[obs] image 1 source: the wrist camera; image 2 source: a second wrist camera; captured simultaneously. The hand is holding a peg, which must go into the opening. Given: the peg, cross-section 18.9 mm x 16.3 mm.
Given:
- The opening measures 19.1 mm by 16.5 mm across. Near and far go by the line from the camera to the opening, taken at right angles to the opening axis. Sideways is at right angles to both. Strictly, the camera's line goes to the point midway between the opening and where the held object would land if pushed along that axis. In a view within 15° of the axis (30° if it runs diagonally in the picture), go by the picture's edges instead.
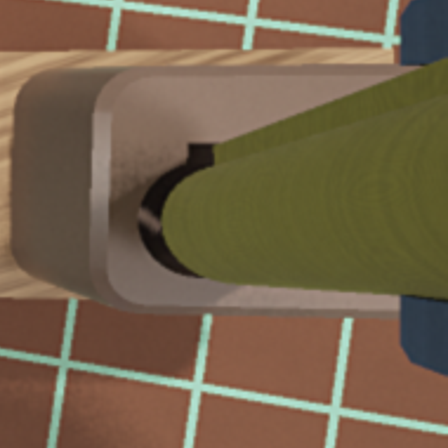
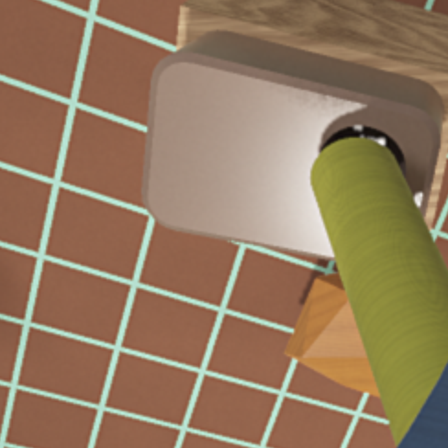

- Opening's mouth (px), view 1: x=202, y=219
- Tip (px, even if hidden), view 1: x=234, y=224
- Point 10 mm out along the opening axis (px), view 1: x=250, y=229
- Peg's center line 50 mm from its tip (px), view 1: x=369, y=209
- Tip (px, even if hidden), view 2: x=354, y=174
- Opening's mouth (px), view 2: x=362, y=167
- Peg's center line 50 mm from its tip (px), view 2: x=421, y=340
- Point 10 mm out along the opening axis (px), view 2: x=356, y=183
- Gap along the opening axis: 5.1 mm
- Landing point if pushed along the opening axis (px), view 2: x=357, y=165
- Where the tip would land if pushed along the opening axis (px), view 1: x=210, y=219
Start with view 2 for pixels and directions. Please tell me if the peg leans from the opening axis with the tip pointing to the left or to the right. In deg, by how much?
Left, 20 degrees
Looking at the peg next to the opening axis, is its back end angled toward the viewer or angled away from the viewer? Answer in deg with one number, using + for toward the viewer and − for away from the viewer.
-6
